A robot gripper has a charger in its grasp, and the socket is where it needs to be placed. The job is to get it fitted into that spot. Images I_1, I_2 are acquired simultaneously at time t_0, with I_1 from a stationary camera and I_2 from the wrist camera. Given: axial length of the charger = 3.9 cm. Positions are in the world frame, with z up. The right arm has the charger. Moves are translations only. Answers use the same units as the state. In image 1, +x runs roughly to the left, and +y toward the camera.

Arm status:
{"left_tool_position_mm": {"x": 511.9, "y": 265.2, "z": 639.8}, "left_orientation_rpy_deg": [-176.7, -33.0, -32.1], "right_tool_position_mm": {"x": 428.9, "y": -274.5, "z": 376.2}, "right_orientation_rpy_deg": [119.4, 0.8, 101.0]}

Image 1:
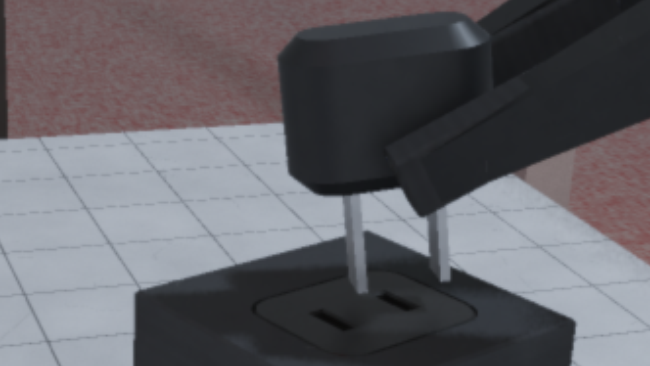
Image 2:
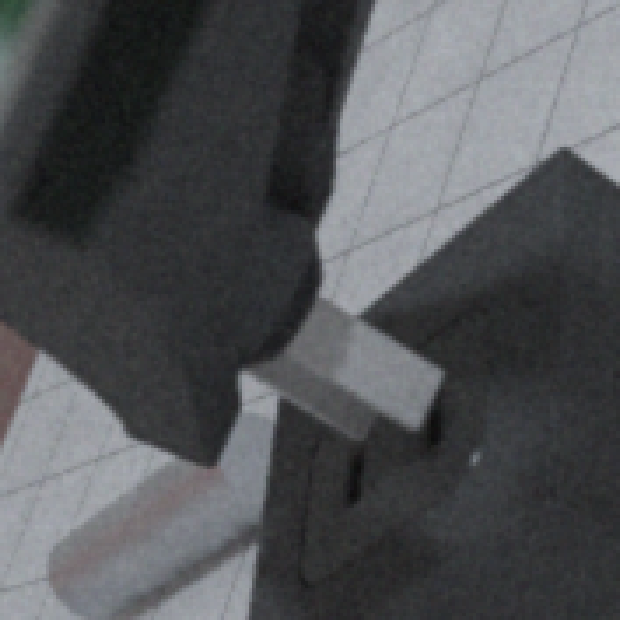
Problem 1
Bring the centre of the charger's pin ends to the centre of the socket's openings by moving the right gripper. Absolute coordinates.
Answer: {"x": 434.0, "y": -271.1, "z": 372.8}
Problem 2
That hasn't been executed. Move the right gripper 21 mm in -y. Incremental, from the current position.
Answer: {"x": 0.0, "y": -21.0, "z": 0.0}
